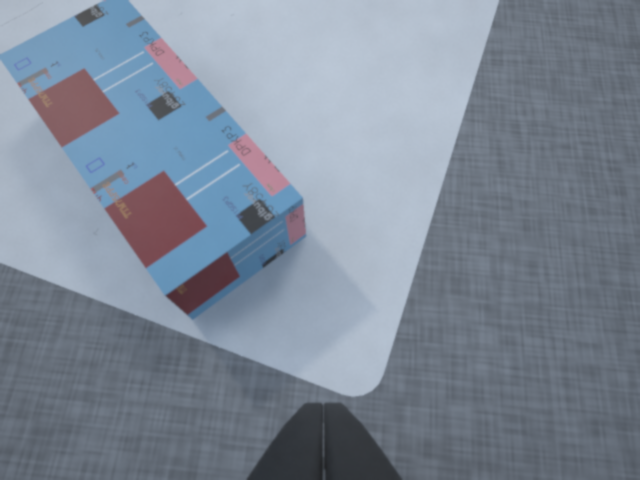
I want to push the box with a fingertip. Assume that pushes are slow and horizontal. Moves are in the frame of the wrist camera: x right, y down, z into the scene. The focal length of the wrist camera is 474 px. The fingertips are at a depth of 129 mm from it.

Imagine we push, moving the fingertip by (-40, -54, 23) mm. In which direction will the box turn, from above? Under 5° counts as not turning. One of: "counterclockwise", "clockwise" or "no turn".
no turn

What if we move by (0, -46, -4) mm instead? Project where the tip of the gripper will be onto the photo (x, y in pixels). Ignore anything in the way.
(323, 241)

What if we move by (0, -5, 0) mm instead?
(323, 391)

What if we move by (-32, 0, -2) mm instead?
(203, 412)

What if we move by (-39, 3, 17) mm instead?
(194, 400)

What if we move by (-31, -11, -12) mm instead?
(197, 382)
